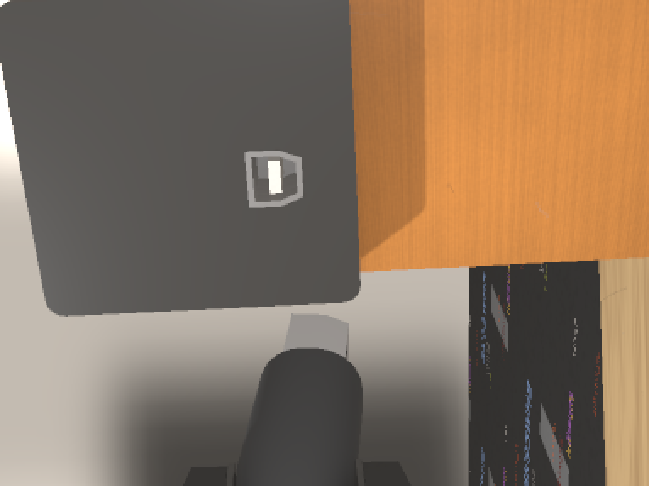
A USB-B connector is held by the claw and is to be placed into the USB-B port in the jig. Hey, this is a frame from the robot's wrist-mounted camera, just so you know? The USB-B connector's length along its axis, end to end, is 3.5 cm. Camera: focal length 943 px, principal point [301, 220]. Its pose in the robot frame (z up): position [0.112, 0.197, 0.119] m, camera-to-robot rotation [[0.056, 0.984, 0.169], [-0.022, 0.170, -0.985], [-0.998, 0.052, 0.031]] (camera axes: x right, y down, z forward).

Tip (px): [321, 340]
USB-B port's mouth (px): [274, 178]
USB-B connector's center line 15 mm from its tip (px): [309, 408]
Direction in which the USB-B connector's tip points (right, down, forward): [0.11, -0.41, 0.91]
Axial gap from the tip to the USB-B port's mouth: 55.9 mm
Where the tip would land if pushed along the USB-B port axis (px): [317, 186]
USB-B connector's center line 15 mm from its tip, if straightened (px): [322, 407]

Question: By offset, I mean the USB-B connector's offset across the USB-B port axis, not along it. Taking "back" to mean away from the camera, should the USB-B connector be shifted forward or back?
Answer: forward

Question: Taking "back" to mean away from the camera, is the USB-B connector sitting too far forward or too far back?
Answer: too far back

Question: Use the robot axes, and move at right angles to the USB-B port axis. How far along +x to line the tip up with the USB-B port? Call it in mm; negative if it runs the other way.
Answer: -1.8

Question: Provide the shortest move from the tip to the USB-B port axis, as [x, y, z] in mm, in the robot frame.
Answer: [-1.8, 0.4, 7.8]

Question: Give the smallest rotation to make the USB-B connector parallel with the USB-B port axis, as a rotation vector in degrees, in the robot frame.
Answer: [-6, 1, 1]

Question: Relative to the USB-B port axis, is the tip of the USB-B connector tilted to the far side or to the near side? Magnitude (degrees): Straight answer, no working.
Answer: 1° to the near side

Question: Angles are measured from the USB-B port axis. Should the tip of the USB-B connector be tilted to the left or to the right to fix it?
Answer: The tip should be tilted to the left.

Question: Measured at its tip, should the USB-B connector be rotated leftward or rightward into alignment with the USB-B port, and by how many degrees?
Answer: Leftward, 6°
